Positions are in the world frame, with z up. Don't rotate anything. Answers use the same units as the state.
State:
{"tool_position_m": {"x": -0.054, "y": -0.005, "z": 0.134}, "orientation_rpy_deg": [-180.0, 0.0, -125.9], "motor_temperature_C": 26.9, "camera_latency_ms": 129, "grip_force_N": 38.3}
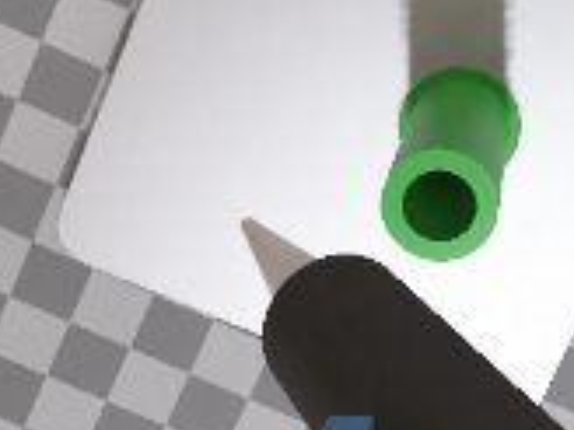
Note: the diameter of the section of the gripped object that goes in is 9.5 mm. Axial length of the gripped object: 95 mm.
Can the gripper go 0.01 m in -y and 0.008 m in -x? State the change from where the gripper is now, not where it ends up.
{"x": -0.008, "y": -0.010, "z": 0.000}
